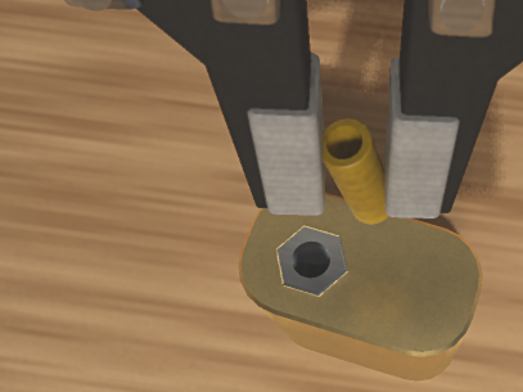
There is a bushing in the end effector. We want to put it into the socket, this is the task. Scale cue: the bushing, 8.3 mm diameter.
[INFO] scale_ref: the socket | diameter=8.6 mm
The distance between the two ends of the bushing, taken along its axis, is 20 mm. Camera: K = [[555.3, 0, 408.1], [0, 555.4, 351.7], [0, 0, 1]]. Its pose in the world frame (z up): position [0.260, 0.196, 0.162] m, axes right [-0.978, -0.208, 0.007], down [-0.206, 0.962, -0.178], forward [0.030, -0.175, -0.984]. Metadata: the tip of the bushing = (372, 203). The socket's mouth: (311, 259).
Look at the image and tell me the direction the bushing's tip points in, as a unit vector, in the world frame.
[-0.16, -0.01, -0.99]

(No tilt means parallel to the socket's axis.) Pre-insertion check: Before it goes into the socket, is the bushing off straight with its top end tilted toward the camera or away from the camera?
Its top end is tilted 4° away from the camera.

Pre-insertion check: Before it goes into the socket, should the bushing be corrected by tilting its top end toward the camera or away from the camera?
Its top end should be tilted 4° toward the camera.

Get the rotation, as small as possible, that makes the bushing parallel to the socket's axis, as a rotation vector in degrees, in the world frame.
[0, -9, 0]

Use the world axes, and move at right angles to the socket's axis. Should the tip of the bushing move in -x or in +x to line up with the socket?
+x

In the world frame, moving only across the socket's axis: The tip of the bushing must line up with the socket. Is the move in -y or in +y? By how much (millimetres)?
+y, 5.8 mm

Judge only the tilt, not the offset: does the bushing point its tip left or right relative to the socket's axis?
right

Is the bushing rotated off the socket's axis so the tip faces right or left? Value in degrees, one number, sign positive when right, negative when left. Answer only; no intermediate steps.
+8

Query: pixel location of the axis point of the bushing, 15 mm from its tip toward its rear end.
(352, 159)

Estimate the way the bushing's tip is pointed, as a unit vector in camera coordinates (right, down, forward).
[0.15, 0.20, 0.97]

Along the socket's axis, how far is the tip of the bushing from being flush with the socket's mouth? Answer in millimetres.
22.7 mm

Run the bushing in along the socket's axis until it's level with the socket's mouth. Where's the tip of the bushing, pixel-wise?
(378, 247)

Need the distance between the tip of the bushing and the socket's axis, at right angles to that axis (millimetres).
15.2 mm
